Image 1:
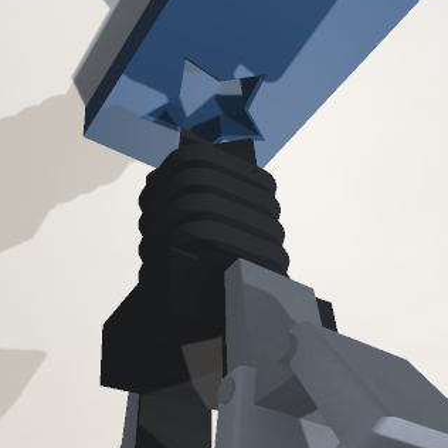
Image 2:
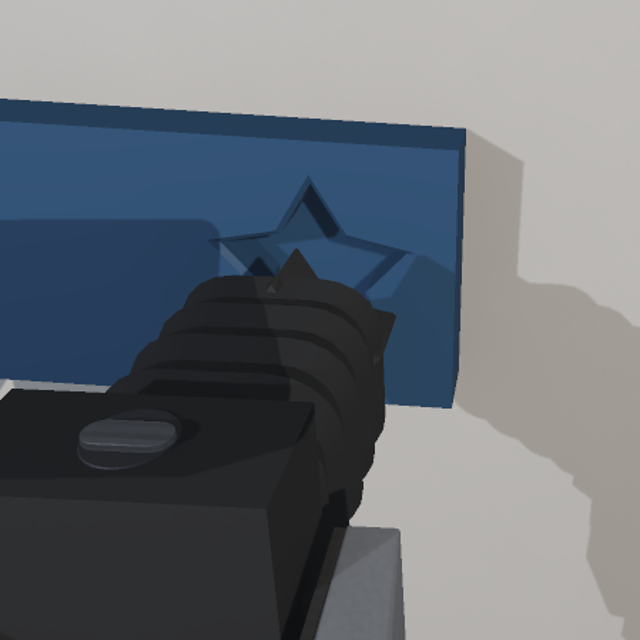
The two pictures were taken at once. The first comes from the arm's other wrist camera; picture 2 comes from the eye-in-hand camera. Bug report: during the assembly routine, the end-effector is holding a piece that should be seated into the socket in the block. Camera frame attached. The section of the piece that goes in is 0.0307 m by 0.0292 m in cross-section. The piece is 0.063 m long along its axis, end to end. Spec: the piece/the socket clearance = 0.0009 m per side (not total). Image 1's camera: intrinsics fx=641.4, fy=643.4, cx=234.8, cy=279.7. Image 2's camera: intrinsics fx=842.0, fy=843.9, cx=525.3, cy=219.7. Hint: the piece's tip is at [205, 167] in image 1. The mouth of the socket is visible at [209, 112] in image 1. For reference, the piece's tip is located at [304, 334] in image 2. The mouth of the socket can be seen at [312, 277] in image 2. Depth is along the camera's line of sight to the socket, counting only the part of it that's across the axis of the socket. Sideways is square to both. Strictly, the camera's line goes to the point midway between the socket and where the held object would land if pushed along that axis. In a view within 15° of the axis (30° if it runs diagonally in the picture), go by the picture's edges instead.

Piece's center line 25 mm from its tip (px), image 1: [211, 237]
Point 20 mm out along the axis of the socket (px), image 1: [214, 160]
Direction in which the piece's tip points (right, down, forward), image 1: [-0.09, -0.80, 0.60]
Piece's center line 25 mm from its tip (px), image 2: [254, 429]
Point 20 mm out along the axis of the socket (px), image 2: [280, 332]
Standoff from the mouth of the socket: 19.4 mm
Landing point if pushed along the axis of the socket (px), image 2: [333, 280]
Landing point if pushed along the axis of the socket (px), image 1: [201, 121]
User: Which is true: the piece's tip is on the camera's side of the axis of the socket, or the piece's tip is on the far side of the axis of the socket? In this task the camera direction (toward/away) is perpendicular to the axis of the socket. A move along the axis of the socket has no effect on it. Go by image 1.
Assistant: Far side
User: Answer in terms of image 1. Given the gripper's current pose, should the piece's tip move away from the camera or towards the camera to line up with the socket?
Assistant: Towards
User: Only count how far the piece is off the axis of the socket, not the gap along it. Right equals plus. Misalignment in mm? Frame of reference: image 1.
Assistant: -2.7 mm
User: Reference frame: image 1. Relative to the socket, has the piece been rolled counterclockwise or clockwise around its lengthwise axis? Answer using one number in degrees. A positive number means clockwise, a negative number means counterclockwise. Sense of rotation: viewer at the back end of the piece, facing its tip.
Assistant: -1.4
